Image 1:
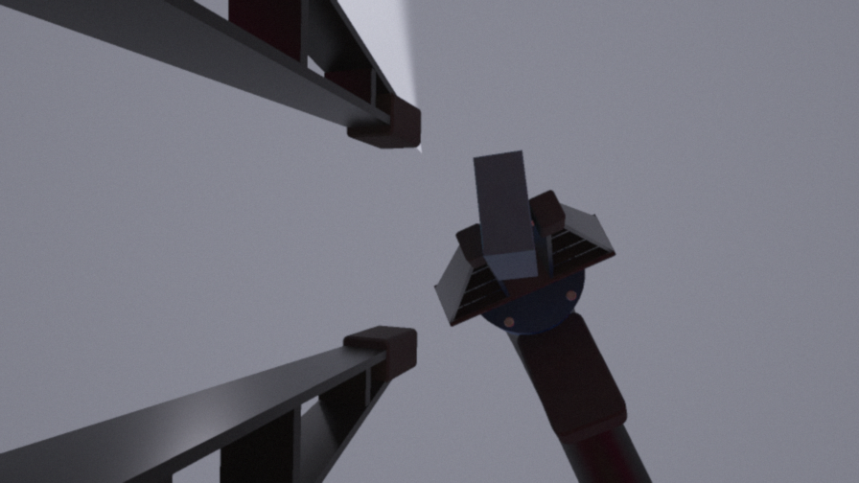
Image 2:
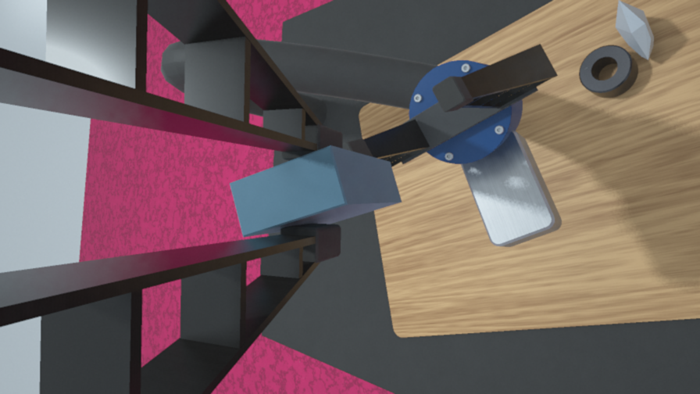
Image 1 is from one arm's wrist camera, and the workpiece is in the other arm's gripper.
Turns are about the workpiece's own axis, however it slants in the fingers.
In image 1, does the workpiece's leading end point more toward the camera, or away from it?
toward

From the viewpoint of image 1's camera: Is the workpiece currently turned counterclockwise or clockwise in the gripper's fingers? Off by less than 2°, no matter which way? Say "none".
clockwise
